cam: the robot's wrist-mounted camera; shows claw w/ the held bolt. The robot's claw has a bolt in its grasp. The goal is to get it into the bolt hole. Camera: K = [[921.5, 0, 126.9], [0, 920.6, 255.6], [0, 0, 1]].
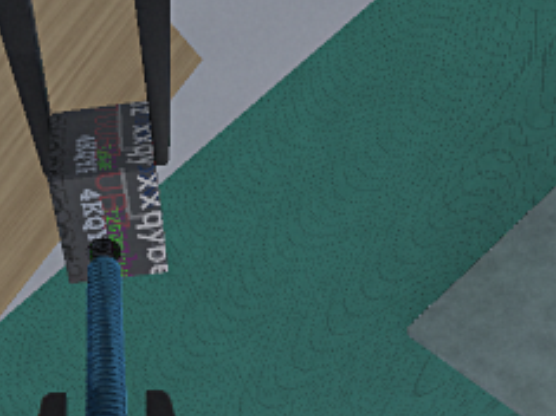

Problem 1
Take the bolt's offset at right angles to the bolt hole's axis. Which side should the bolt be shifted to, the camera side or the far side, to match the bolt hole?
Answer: The far side, 19.2 mm.

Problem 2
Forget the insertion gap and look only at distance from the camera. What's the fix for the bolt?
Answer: Move it away from the camera.
